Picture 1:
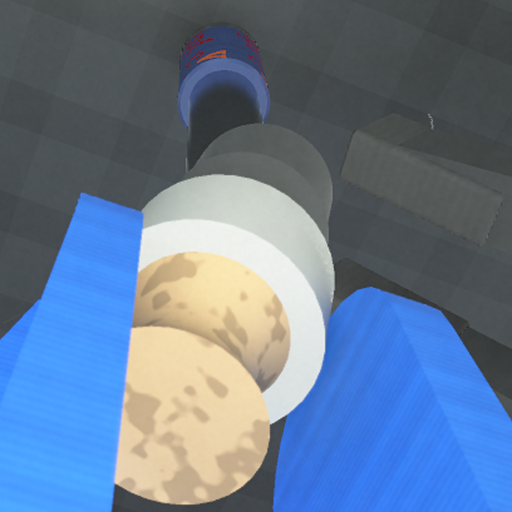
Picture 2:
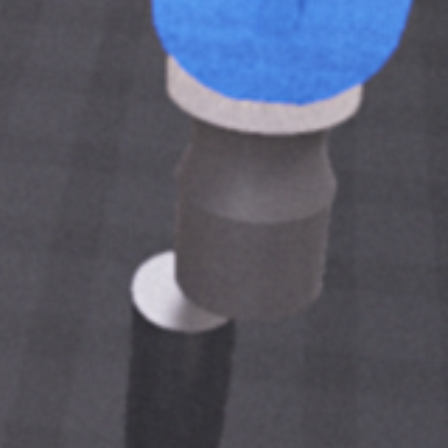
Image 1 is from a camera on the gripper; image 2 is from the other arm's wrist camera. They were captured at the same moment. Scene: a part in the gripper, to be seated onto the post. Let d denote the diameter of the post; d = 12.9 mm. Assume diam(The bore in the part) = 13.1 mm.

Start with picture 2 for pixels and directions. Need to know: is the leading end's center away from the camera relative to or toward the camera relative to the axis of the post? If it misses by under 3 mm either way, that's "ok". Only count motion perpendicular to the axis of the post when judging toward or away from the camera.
ok
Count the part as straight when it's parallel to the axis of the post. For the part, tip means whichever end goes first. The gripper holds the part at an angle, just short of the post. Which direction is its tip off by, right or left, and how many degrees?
Right, 2 degrees
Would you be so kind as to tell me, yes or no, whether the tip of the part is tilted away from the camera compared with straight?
No
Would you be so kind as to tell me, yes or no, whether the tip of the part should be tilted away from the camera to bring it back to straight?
Yes
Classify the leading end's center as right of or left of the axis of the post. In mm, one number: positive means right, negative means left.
6.8
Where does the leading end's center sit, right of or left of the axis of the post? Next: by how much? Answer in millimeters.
right, 6.8 mm
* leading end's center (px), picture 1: [262, 190]
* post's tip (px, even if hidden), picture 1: [233, 220]
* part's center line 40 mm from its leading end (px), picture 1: [193, 353]
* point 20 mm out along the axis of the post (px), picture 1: [239, 296]
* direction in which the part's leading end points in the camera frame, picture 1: [0.21, -0.36, 0.91]
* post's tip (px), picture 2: [187, 290]
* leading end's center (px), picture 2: [246, 279]
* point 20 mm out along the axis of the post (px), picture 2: [199, 164]
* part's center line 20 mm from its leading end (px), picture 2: [259, 127]
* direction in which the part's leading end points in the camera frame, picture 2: [-0.04, 0.91, 0.42]
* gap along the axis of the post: 4.0 mm
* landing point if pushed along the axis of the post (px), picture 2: [243, 302]
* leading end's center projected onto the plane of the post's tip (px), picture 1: [260, 178]
